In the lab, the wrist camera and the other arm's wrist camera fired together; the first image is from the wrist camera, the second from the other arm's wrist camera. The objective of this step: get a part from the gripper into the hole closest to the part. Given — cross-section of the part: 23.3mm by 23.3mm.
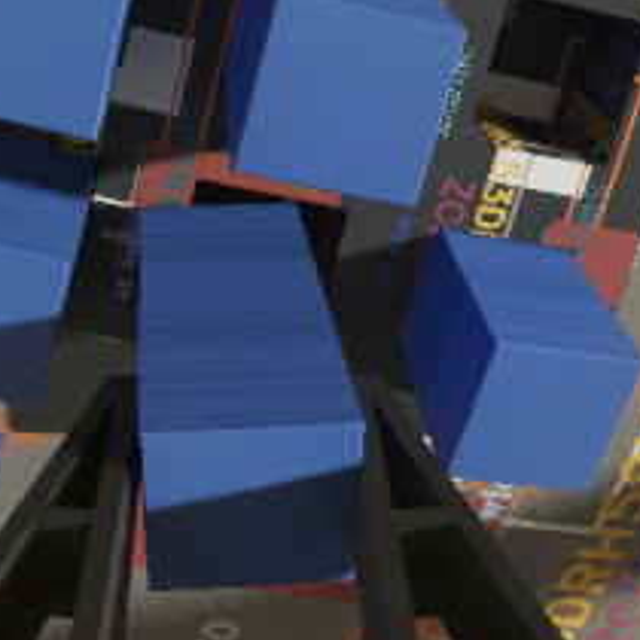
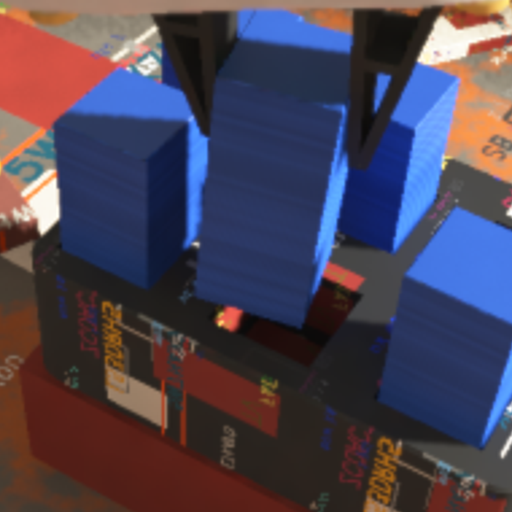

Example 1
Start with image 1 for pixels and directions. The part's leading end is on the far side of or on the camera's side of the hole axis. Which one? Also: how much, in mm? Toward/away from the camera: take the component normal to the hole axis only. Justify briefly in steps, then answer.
Image 1: leading end at [218, 272], hole at [255, 263]
Image 2: leading end at [263, 275], hole at [286, 306]
Let g be the gap along the axis, d the offset away from image 1's camera, and s the offset to the right in image 1
s ≈ -5.8 mm
In image 1 it looks 0.9 mm out along the axis: 0.45 g + 0.89 d + 0.03 s = 0.9
In image 2 it looks 6.1 mm out along the axis: 0.69 g - 0.72 d - 0.11 s = 6.1
Solving: g = 6.0 mm, d = -1.8 mm
Final answer: 1.8 mm to the camera's side
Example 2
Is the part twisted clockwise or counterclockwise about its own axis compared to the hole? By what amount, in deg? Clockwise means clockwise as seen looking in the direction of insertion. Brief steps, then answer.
Across its leading end, its midline runs from [143, 274] to [293, 269]
Matched to the hole, that would run from [145, 258] to [291, 285]
So it's rolled about 14° counterclockwise
Final answer: 14 deg counterclockwise
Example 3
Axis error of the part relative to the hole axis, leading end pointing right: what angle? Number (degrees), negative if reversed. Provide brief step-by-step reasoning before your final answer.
Leading end at [218, 272]
50 mm back along its center line: [245, 469]
If it were straight, that would be at [225, 467]
The difference has a component of 20.0 px right
At about 8.79 px/mm, that's 20.0 / 8.79 = 2.3 mm
Its tail end leans asin(2.3 / 50) = 3° that way, so its leading end points left
Final answer: -3
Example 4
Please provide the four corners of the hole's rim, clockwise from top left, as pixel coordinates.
[196, 177], [350, 209], [310, 341], [163, 313]
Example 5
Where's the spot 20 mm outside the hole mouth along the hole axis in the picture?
[261, 324]
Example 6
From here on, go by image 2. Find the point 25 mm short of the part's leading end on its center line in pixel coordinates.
[276, 189]
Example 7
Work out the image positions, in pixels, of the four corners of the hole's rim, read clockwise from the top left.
[265, 250], [364, 295], [308, 367], [206, 318]
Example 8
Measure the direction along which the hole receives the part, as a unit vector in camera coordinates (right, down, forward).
[-0.10, 0.63, 0.77]
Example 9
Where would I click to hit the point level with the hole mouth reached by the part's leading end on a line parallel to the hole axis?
[262, 294]
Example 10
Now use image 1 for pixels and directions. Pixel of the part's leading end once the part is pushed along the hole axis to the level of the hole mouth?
[218, 255]
